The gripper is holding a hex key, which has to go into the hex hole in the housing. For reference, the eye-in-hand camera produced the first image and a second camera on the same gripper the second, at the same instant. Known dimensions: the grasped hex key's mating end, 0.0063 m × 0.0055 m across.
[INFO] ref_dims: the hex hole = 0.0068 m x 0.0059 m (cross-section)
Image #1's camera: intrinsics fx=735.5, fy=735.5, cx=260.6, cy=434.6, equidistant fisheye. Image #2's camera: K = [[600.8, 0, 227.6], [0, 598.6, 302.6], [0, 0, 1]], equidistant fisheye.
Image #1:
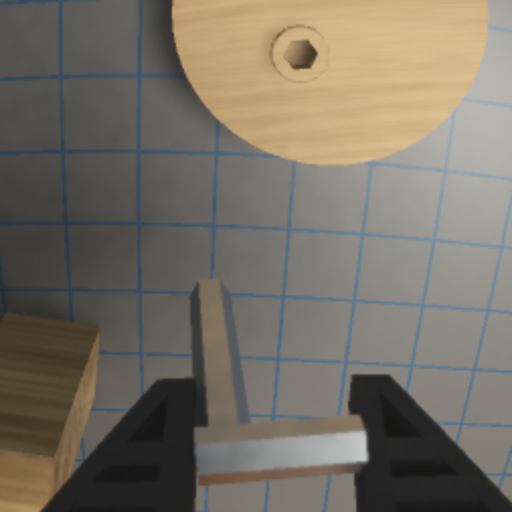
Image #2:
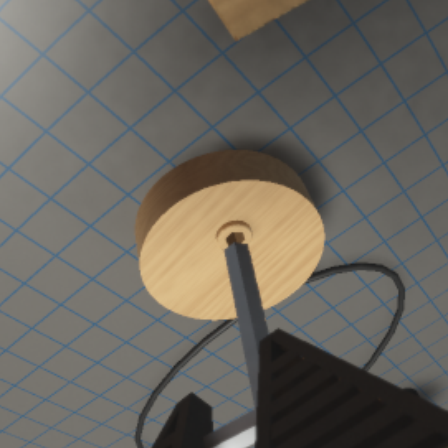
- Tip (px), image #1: (209, 294)
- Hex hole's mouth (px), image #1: (300, 54)
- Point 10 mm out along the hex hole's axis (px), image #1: (304, 59)
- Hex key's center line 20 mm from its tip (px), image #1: (215, 355)
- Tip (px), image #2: (236, 250)
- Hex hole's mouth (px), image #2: (235, 239)
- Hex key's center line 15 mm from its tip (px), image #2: (248, 302)
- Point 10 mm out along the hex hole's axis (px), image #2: (242, 260)
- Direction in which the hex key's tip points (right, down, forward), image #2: [-0.14, -0.77, 0.62]
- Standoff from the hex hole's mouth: 4.2 cm
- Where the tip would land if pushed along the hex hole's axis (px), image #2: (204, 148)
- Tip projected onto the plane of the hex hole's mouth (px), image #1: (218, 211)
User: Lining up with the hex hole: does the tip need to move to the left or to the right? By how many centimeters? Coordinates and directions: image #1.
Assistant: 1.6 cm right
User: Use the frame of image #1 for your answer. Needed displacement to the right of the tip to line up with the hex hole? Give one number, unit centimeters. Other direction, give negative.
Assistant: 1.6
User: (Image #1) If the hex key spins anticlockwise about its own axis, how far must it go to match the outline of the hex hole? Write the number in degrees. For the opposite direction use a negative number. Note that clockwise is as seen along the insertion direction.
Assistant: 4
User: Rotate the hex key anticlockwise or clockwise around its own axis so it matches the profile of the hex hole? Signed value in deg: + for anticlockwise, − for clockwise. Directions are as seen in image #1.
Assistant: 4
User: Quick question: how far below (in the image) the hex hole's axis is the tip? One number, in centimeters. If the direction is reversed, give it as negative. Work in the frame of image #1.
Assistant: 3.3
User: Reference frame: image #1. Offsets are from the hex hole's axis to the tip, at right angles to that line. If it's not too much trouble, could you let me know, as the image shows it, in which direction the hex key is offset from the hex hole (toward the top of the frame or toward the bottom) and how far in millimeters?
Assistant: Toward the bottom of the frame, 33 mm
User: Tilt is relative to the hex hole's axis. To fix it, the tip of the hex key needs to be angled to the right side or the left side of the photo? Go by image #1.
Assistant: It needs to be angled to the right side.
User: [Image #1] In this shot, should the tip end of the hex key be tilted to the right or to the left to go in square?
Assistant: It should be tilted to the right.
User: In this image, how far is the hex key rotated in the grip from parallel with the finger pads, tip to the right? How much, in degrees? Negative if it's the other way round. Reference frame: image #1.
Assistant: -6
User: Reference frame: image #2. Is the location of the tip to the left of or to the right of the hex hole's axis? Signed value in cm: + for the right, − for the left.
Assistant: -0.1
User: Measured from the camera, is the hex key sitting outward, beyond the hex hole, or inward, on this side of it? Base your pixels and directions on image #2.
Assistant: Inward
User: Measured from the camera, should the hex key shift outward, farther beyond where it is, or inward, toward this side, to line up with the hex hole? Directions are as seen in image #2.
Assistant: Outward
